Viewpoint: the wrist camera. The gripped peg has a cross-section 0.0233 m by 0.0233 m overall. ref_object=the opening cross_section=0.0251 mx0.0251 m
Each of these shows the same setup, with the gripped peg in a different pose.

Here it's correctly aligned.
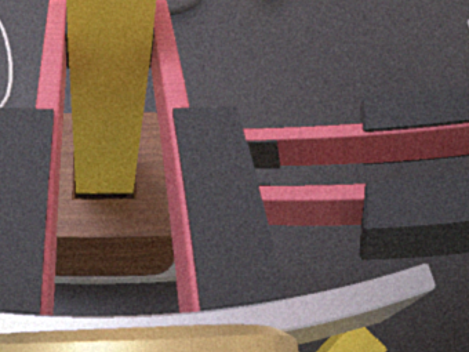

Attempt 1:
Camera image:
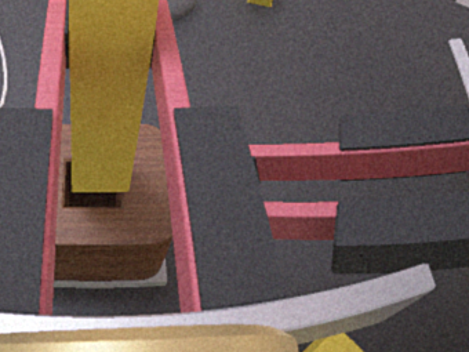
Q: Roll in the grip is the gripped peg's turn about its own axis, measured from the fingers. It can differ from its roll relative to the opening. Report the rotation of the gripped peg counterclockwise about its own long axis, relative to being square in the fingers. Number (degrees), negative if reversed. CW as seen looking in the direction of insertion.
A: 1
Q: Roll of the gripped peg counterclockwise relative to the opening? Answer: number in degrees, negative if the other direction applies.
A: 1
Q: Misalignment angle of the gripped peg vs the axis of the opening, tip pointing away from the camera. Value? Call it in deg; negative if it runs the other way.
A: 0
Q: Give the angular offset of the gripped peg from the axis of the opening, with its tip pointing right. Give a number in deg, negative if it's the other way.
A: -1
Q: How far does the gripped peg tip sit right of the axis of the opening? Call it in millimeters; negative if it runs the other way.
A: 3.0
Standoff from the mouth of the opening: 11.2 mm

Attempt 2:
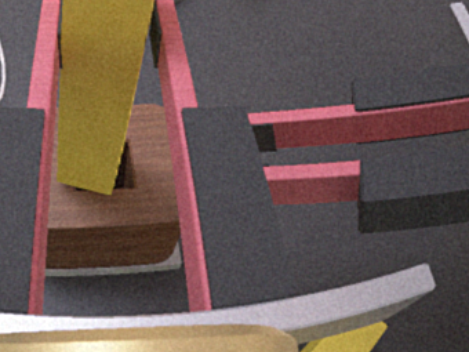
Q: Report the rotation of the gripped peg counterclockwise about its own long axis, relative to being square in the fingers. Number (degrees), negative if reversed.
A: -14
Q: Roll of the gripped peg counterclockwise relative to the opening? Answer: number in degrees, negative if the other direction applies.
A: -17
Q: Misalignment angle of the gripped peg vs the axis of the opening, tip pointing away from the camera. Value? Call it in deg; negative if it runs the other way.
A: 1
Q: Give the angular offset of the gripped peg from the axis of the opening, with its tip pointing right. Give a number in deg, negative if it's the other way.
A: -4
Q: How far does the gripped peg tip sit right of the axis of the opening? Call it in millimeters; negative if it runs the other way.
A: -5.7
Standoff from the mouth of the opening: 2.6 mm

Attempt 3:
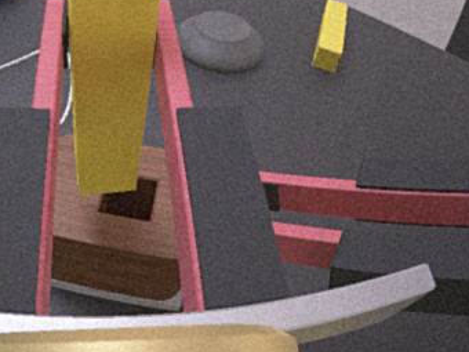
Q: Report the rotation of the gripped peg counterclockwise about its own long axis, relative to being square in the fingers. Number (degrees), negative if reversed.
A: 6
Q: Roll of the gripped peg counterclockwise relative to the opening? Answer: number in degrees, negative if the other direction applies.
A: 20
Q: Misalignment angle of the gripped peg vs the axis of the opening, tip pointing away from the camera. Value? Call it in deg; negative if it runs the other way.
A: 7
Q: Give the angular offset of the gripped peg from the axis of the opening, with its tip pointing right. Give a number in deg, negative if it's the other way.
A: 1
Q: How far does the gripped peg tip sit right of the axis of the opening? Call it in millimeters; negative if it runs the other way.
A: -12.5
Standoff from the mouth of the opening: 25.5 mm
